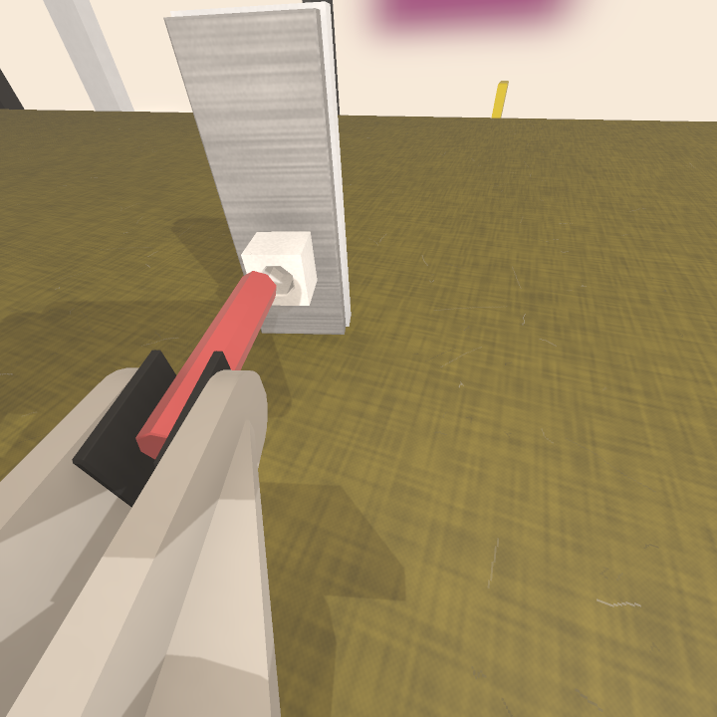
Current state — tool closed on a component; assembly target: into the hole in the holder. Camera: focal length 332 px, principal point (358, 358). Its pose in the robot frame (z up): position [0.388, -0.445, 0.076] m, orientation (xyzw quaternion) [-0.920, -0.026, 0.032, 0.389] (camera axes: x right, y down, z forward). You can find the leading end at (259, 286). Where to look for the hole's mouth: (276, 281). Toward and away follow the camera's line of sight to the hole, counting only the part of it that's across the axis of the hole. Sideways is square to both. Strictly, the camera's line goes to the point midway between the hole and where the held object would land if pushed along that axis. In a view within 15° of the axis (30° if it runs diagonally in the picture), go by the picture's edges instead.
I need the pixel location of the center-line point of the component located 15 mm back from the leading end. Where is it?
(237, 325)

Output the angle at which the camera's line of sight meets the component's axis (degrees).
37

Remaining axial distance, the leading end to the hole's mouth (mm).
8.6 mm

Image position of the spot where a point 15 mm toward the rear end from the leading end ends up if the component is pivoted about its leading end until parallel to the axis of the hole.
(238, 326)

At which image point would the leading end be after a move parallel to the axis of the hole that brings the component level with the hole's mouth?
(269, 268)

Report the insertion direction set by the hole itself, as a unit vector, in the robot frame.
[0.00, 1.00, 0.00]

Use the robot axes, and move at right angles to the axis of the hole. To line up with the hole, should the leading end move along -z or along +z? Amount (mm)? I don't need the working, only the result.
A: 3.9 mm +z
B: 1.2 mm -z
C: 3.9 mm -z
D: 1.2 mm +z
C

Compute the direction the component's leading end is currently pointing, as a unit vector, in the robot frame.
[0.01, 1.00, -0.02]

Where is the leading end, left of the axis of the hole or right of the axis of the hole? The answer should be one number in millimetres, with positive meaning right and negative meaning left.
-3.1

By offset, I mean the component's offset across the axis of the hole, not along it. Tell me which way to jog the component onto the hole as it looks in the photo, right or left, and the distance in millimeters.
Right, 3.1 millimeters

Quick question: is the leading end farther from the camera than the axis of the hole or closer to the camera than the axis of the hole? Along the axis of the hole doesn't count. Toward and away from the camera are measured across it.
Closer

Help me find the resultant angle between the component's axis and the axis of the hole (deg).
1

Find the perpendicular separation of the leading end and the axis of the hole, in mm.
4.0
